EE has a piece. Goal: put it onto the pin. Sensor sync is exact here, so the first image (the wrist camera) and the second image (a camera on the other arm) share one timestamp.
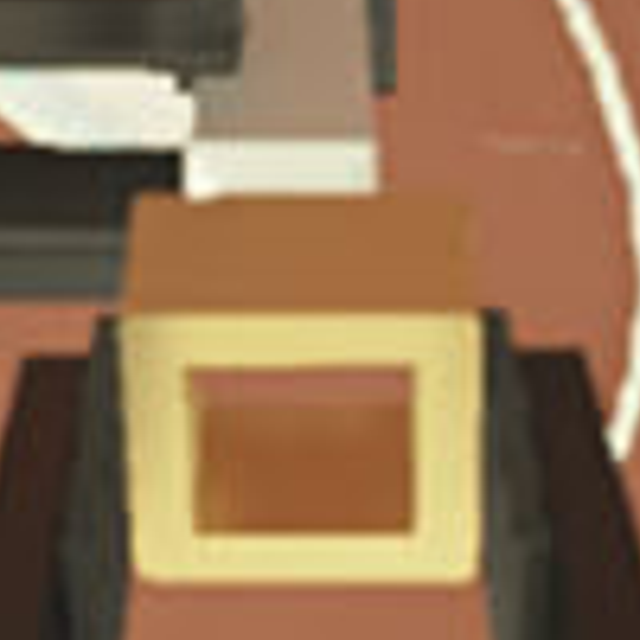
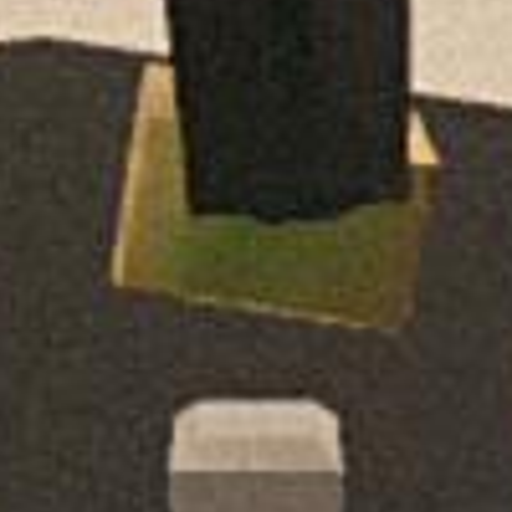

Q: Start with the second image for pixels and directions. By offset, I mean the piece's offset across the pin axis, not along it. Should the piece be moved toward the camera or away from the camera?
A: toward the camera

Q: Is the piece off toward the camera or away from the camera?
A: away from the camera

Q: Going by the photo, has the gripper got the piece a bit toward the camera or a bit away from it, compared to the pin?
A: A bit away from the camera, 2 mm.

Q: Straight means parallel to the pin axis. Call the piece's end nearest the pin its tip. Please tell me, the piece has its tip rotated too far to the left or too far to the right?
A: Too far to the left.

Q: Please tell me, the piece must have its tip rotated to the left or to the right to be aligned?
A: To the right.

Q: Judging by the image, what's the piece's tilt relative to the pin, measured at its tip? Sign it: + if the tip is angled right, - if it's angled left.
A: -10°
